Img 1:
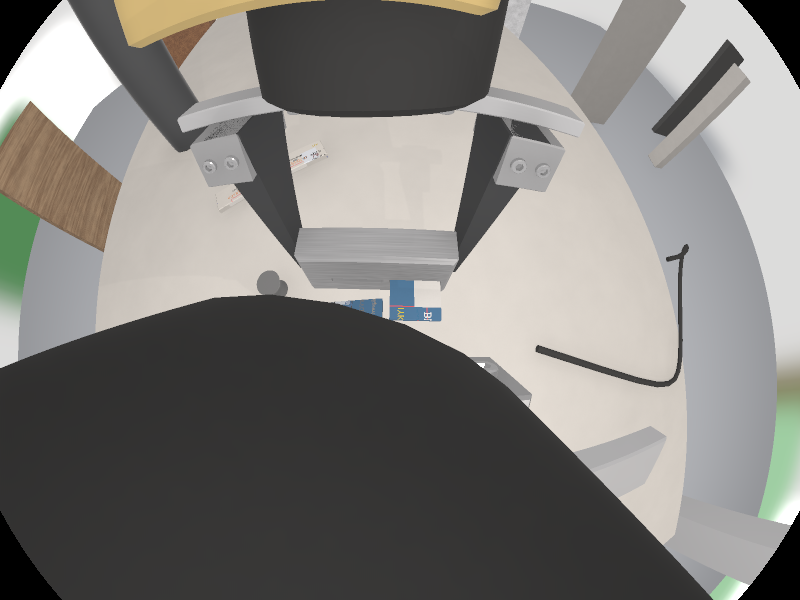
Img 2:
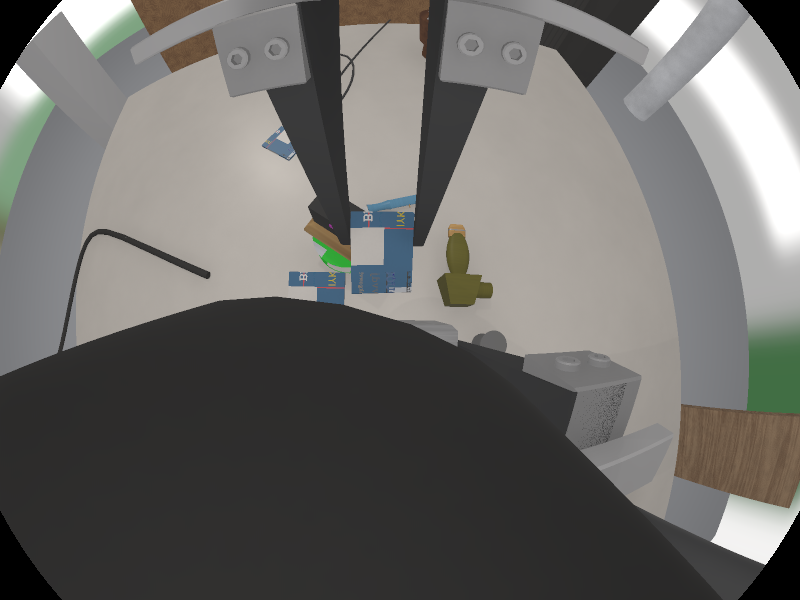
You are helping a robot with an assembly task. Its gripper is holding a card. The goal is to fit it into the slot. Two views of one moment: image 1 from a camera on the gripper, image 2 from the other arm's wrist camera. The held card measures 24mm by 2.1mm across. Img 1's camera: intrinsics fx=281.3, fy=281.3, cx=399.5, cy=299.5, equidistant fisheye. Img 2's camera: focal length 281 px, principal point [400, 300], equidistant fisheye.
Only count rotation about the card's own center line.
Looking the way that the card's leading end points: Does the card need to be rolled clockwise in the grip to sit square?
Yes
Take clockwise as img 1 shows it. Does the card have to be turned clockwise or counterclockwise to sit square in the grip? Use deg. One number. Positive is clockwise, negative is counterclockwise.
10.0
